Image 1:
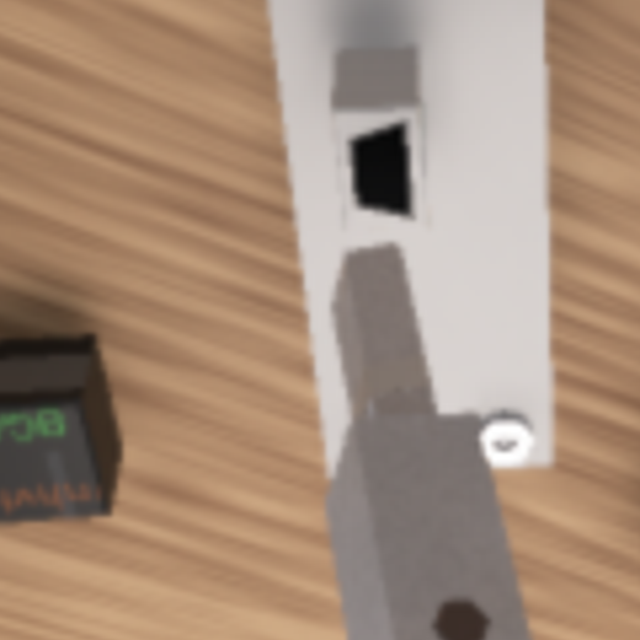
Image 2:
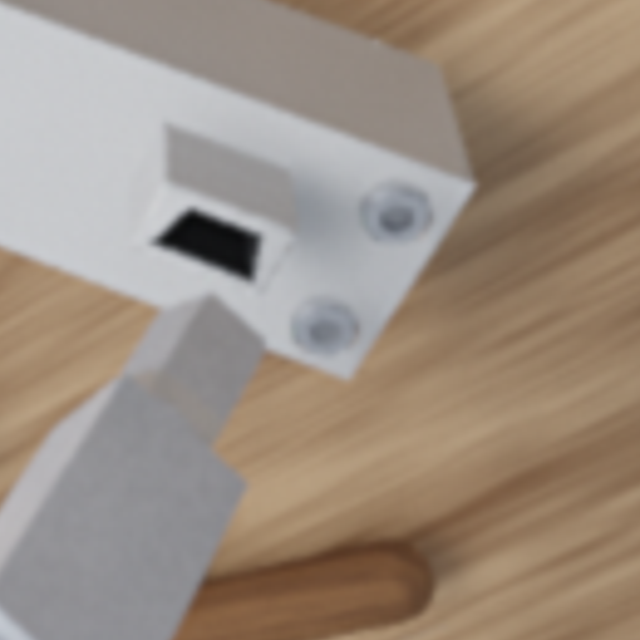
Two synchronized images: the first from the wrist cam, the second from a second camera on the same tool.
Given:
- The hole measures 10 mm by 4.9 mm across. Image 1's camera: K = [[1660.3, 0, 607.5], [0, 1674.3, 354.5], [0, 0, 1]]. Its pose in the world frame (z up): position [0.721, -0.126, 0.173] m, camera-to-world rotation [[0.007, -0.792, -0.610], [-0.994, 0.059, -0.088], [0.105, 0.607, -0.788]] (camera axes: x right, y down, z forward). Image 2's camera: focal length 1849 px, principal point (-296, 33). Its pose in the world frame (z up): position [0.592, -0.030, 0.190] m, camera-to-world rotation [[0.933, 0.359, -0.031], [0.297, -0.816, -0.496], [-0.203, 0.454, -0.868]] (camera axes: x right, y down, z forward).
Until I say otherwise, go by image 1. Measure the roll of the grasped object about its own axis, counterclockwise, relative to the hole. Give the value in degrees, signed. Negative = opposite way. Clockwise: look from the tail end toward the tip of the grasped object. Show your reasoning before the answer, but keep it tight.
Across its tip, its midline runs from (339, 272) to (384, 272)
Matched to the hole, that would run from (338, 275) to (384, 268)
So it's rolled about 14° clockwise
=> -14

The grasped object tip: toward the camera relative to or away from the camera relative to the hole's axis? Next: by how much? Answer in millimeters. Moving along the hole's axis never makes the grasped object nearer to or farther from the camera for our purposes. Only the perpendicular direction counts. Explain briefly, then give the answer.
Image 1: tip at (361, 272), hole at (381, 172)
Image 2: tip at (224, 326), hole at (213, 242)
Let g be the gap along the axis, d the offset away from image 1's camera, and s the offset to the right in image 1
s ≈ -1.6 mm
In image 1 it looks 8.6 mm out along the axis: 0.52 g + 0.86 d + 0.01 s = 8.6
In image 2 it looks 7.3 mm out along the axis: 0.55 g - 0.45 d + 0.7 s = 7.3
Solving: g = 15.7 mm, d = 0.5 mm
=> away, 0.5 mm

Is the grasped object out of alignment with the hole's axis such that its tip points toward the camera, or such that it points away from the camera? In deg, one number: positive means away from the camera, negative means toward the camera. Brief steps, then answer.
Tip at (361, 272)
30 mm back along its center line: (423, 579)
If it were straight, that would be at (357, 509)
The difference has a component of 87.9 px away from the camera
At about 9.79 px/mm, that's 87.9 / 9.79 = 9.0 mm
Its tail end leans asin(9.0 / 30) = 17° that way, so its tip points toward the camera
=> -17

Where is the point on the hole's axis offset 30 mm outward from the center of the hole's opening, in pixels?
(380, 369)

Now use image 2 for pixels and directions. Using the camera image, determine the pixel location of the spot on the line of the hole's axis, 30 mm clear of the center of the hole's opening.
(226, 446)

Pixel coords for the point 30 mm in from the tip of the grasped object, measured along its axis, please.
(97, 543)

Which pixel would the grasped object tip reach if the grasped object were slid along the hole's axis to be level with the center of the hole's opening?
(217, 227)

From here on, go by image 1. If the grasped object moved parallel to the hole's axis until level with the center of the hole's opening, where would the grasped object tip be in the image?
(363, 176)
